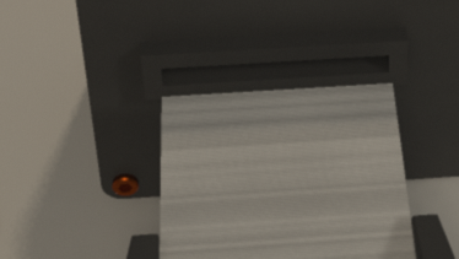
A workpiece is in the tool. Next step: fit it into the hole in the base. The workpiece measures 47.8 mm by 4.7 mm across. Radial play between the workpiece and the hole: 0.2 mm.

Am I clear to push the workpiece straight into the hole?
Yes. It's lined up and straight, so slide it straight in.
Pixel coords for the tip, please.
[278, 97]
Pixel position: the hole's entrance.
[276, 70]
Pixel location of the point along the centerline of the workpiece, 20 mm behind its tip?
[282, 168]
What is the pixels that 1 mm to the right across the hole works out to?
4.7
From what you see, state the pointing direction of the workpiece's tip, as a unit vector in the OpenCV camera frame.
[-0.12, -0.63, 0.77]
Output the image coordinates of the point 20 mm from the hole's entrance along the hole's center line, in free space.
[280, 138]
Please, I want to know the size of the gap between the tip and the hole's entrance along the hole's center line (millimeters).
8.1
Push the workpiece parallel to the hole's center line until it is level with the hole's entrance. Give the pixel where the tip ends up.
[276, 70]
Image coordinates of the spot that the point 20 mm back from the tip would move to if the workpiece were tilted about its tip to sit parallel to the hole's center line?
[282, 168]
